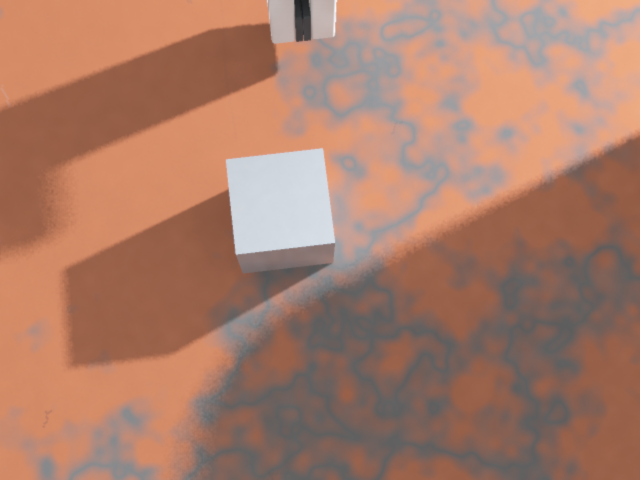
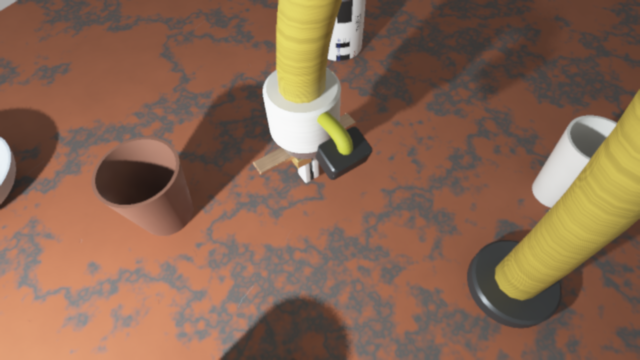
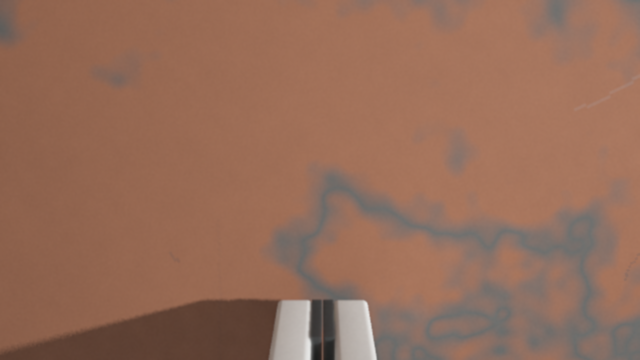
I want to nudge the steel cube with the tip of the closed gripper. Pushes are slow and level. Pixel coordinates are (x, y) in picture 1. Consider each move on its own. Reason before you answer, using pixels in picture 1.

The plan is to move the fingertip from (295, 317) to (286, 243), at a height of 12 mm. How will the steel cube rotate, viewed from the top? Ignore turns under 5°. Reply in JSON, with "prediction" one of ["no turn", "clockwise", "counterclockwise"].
Center of mass: (281, 213)
The line of the push goes through the center of mass.
That leaves almost no lever to turn it.
Answer: {"prediction": "no turn"}

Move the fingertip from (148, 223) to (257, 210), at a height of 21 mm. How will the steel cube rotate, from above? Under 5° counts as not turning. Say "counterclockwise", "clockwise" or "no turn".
Center of mass: (281, 213)
The line of the push goes through the center of mass.
That leaves almost no lever to turn it.
Answer: no turn

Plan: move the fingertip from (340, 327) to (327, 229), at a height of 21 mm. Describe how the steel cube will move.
Center of mass: (281, 213)
Looking along the push, its line passes 13 mm right of the center of mass.
Pushing on the right turns it counterclockwise.
Answer: It slides, and turns counterclockwise by about 15° (seen from above).
